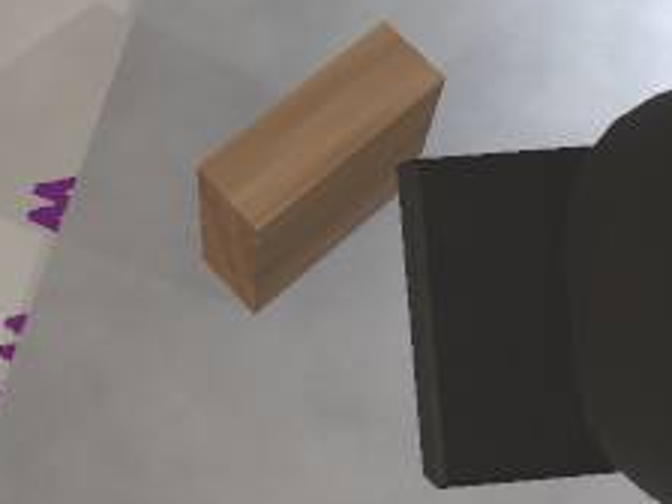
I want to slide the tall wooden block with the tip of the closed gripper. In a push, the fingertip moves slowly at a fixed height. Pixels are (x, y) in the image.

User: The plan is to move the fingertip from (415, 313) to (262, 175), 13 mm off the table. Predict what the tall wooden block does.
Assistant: It slides, and turns clockwise by about 40° (seen from above).
